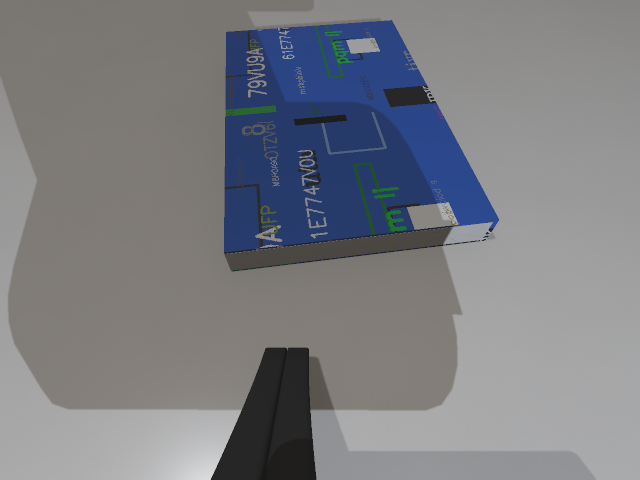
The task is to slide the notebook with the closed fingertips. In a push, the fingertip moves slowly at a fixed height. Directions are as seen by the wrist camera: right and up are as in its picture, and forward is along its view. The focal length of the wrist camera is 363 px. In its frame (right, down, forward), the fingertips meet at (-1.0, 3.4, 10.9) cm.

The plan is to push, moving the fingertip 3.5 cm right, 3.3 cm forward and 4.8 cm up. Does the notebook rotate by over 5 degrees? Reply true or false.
true
